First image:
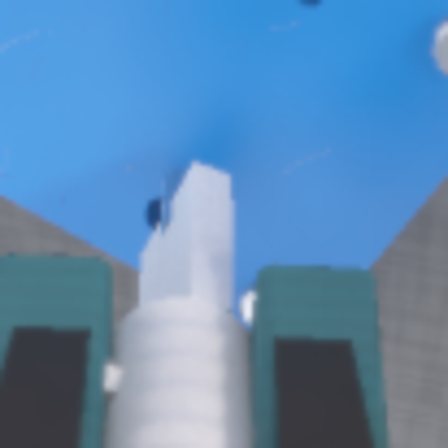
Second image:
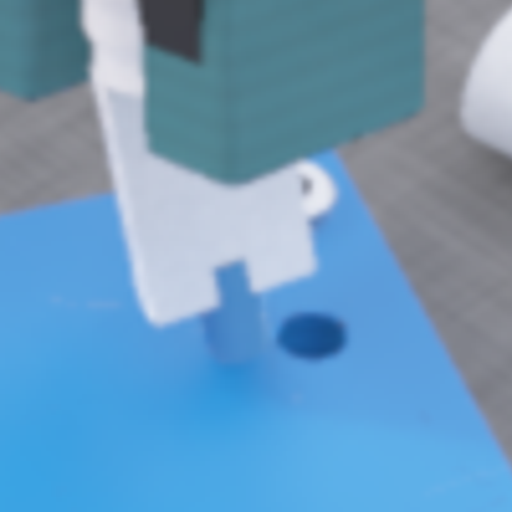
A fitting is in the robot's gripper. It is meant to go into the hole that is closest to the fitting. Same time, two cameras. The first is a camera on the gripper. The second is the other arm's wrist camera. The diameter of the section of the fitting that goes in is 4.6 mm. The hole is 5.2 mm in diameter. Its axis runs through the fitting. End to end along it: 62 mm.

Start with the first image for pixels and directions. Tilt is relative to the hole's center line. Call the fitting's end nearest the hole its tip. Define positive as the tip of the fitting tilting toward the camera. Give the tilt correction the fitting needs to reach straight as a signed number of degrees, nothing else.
8
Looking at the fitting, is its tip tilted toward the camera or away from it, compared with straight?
away
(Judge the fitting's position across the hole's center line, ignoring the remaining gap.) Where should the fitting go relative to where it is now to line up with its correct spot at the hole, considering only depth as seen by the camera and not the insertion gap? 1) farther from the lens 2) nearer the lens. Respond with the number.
1
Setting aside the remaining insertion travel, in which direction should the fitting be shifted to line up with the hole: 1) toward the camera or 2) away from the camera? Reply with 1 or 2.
2
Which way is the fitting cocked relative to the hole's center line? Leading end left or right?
Left
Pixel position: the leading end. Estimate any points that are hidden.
(186, 184)
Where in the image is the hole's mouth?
(168, 218)
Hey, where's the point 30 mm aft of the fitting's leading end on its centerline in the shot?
(179, 402)
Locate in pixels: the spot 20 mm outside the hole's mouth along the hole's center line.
(104, 354)
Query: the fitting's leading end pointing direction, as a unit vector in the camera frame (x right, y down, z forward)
[0.03, -0.67, 0.74]
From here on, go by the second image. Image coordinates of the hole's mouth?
(311, 335)
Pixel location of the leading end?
(239, 346)
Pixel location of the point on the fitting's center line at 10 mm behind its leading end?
(216, 228)
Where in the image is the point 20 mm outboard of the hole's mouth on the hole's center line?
(335, 112)
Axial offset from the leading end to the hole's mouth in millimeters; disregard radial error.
0.7 mm
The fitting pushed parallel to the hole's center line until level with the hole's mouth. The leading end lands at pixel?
(238, 354)
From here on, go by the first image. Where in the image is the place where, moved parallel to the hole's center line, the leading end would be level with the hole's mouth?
(188, 180)
